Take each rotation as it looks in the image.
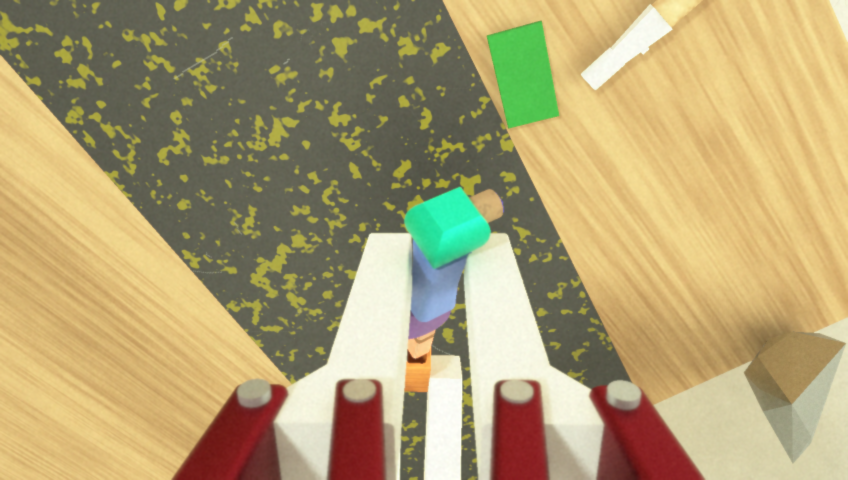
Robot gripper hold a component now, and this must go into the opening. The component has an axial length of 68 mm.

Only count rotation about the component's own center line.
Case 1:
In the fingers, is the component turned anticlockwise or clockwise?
Anticlockwise
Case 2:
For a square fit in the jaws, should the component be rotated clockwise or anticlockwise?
Clockwise
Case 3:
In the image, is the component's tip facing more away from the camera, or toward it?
Away
